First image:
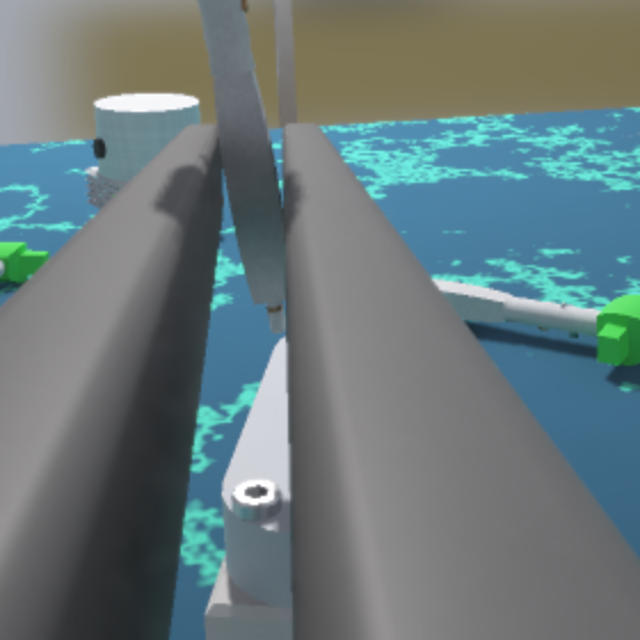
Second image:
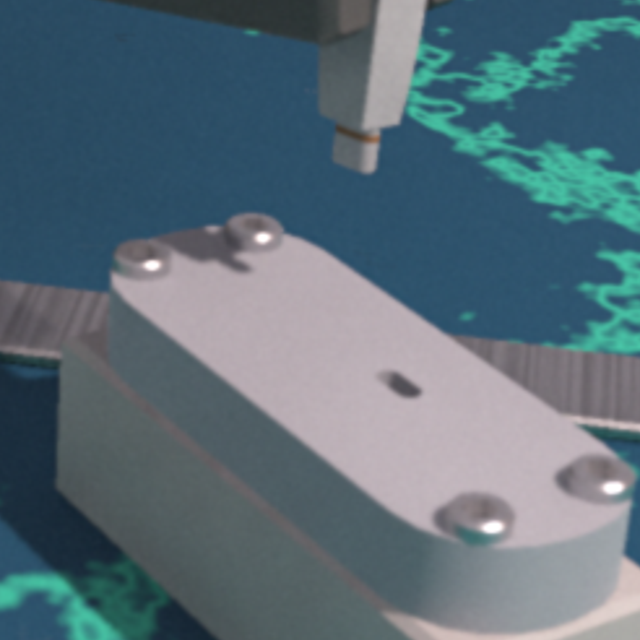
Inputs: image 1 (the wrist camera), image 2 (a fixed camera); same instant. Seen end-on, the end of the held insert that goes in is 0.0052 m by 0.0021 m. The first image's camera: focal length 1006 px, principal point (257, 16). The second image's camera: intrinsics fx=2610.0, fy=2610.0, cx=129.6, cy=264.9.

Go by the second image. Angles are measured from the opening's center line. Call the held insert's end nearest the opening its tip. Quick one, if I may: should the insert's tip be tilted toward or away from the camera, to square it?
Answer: Away

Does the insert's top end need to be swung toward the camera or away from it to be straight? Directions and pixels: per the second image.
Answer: The top end needs to be swung toward the camera.

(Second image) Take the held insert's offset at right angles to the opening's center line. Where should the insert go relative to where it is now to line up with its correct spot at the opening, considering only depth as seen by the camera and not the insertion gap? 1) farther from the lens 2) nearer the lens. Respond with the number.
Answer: 2

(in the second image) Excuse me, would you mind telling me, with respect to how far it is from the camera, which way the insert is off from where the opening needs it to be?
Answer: Too far from the camera

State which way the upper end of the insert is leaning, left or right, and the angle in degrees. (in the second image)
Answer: Right, 2 degrees

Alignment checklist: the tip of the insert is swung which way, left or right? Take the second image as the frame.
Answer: left

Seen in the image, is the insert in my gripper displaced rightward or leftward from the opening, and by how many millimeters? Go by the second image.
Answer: Leftward, 6.5 mm

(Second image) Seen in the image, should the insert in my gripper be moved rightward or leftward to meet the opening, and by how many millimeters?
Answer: Rightward, 6.5 mm

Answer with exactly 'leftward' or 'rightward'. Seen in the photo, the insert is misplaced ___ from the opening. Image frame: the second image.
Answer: leftward
